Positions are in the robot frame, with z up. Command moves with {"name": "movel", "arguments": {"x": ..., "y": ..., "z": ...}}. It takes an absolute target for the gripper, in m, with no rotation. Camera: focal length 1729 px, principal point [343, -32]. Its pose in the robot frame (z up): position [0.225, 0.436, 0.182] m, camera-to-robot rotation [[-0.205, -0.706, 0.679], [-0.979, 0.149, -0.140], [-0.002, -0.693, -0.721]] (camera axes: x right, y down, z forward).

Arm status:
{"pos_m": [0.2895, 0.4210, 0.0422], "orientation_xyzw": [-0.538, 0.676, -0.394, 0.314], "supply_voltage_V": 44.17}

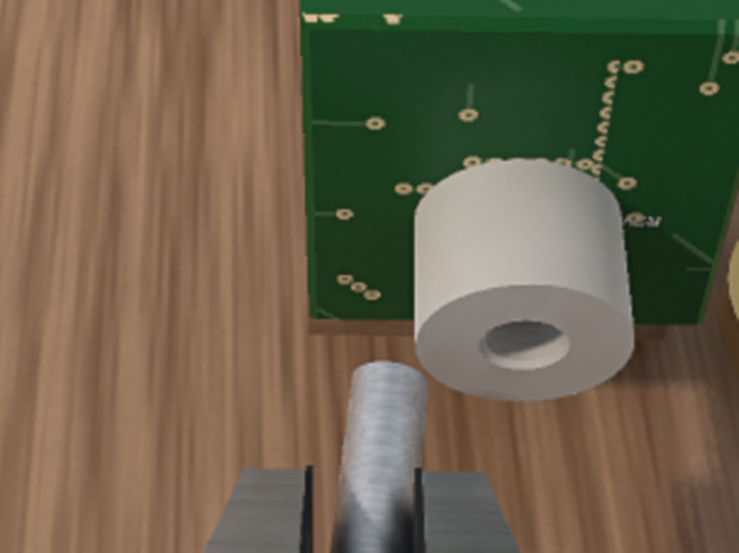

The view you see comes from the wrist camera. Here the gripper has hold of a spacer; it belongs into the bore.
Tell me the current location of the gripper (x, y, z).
[0.2895, 0.4210, 0.0422]
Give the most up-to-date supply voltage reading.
44.17 V
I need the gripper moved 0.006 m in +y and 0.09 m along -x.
{"name": "movel", "arguments": {"x": 0.1995, "y": 0.4270, "z": 0.0422}}
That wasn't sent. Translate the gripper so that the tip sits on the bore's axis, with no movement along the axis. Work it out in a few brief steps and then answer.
Now at [0.2895, 0.4210, 0.0422]
Move by [-0.0027, -0.0119, 0.0003]
x: 0.2895 - 0.0027 = 0.2868
y: 0.4210 - 0.0119 = 0.4091
z: 0.0422 + 0.0003 = 0.0425
Final answer: {"name": "movel", "arguments": {"x": 0.2868, "y": 0.4091, "z": 0.0425}}
